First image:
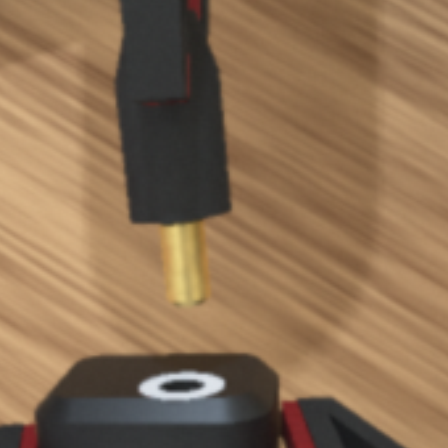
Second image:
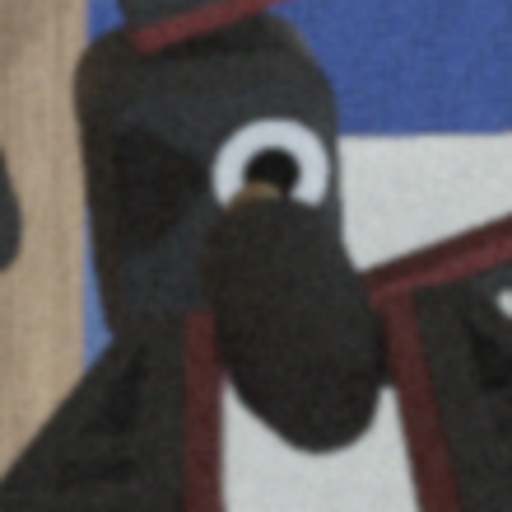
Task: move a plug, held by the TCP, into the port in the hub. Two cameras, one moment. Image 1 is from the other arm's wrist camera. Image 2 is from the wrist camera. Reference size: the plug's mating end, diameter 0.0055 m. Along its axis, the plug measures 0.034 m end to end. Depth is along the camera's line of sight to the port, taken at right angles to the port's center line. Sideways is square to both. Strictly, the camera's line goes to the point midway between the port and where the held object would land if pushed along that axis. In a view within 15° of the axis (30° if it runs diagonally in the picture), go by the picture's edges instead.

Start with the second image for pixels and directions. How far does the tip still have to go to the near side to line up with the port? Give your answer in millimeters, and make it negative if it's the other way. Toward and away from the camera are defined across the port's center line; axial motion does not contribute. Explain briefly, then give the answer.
The second image: tip at (252, 208), port at (271, 174)
The first image: tip at (189, 303), port at (181, 386)
Let g be the gap along the axis, d the offset away from the second image's camera, and s the offset to the right in the second image
s ≈ -2.8 mm
In the second image it looks 1.9 mm out along the axis: 0.39 g + 0.92 d + 0.02 s = 1.9
In the first image it looks 10.3 mm out along the axis: 0.95 g - 0.04 d - 0.3 s = 10.3
Solving: g = 9.9 mm, d = -2.1 mm
=> -2.1

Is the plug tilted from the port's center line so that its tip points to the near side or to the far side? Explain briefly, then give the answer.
If it were straight, the plug would be seen about 24° from end-on
It's seen about 26° from end-on
Its rear end leans 26 - 24 = 2° to the far side, so its tip points to the near side
=> Near side
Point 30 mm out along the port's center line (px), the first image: (167, 140)
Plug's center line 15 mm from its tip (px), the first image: (177, 182)
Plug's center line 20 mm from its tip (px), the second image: (291, 314)
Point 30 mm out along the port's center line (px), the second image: (332, 310)
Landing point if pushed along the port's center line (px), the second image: (236, 168)
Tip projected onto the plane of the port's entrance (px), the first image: (193, 378)

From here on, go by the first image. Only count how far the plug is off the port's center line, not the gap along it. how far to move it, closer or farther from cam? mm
closer, 3.0 mm

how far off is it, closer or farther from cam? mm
farther, 3.0 mm

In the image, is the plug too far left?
No
